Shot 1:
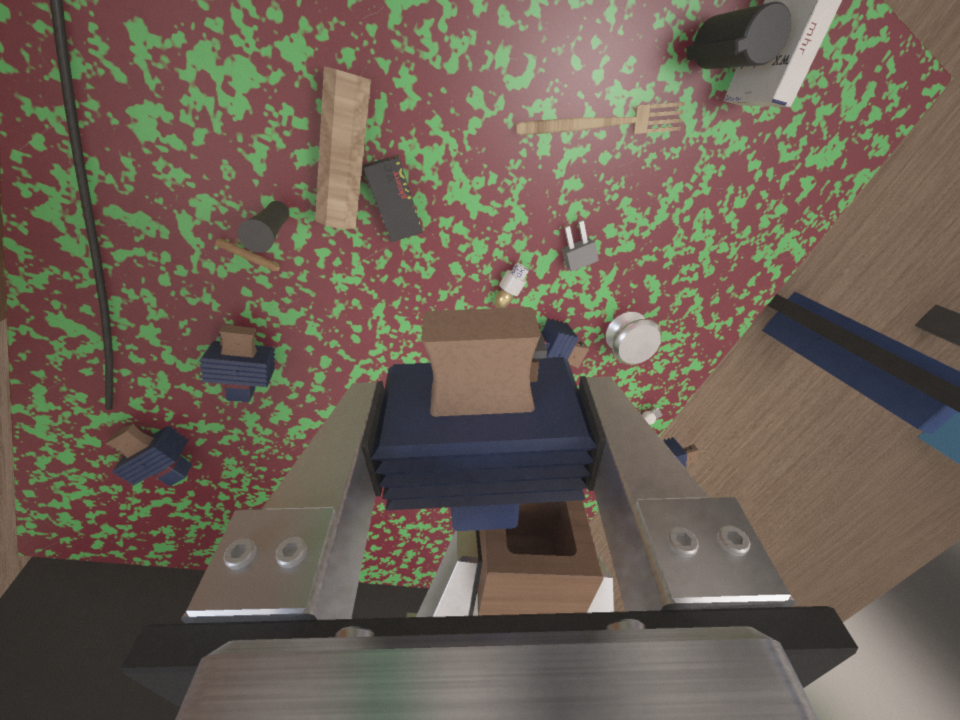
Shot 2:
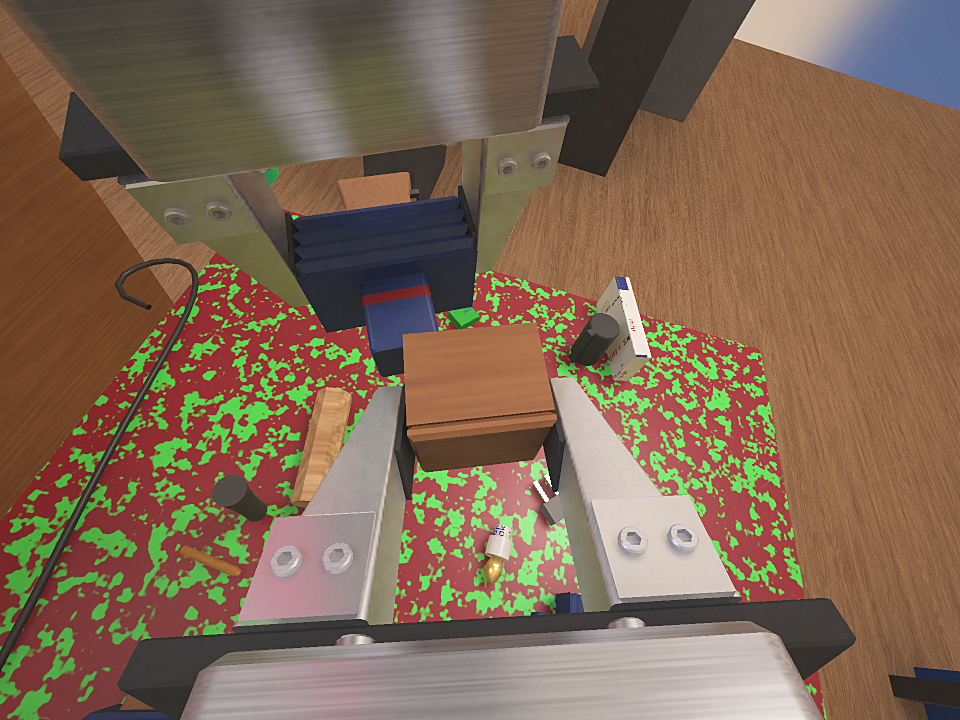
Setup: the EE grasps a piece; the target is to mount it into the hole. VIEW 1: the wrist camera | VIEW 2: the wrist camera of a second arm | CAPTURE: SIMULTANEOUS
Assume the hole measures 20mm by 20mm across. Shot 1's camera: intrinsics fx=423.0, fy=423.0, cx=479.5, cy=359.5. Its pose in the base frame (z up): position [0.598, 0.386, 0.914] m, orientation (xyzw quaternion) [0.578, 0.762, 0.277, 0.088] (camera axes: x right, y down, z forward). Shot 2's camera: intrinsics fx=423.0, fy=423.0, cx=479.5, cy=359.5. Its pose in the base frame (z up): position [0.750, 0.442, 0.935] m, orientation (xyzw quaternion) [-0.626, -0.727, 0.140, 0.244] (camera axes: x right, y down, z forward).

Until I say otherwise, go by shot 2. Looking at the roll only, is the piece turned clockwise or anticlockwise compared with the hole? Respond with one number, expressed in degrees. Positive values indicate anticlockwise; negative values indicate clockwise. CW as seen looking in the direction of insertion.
2
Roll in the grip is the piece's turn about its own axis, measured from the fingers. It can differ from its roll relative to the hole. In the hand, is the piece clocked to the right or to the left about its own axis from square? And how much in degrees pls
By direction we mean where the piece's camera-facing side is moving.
Right, 2°
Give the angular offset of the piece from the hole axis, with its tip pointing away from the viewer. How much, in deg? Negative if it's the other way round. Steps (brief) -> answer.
Tip at (409, 360)
50 mm back along its center line: (381, 220)
If it were straight, that would be at (402, 225)
The difference has a component of 7.7 px toward the viewer
At about 2.32 px/mm, that's 7.7 / 2.32 = 3.3 mm
Its rear end leans asin(3.3 / 50) = 4° that way, so its tip points away from the viewer
Final answer: 4
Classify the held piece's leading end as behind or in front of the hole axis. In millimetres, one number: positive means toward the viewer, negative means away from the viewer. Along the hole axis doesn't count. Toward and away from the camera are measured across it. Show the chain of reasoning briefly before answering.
Shot 2: tip at (409, 360), hole at (469, 358)
Shot 1: tip at (483, 502), hole at (538, 523)
Let g be the gap along the axis, d the offset away from shot 2's camera, and s the offset to the right in shot 2
s ≈ -16.4 mm
In shot 2 it looks 1.5 mm out along the axis: 0.89 g - 0.45 d - 0.04 s = 1.5
In shot 1 it looks 0.1 mm out along the axis: 0.6 g + 0.74 d + 0.31 s = 0.1
Solving: g = 3.2 mm, d = 4.4 mm
Final answer: -4.4
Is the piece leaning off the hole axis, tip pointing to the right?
Yes
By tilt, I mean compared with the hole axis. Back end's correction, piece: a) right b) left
a
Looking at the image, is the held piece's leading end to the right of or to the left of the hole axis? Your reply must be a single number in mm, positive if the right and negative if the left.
-16.4
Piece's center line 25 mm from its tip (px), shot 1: (482, 446)
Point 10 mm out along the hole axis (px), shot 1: (544, 501)
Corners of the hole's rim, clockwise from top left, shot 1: (502, 493), (565, 497), (578, 556), (507, 553)
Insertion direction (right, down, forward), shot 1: [-0.10, 0.82, 0.56]
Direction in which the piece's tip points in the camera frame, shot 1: [0.02, 0.78, 0.62]
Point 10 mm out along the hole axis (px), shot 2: (465, 326)
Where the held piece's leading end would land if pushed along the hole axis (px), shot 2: (409, 370)
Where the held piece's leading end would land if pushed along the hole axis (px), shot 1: (482, 509)
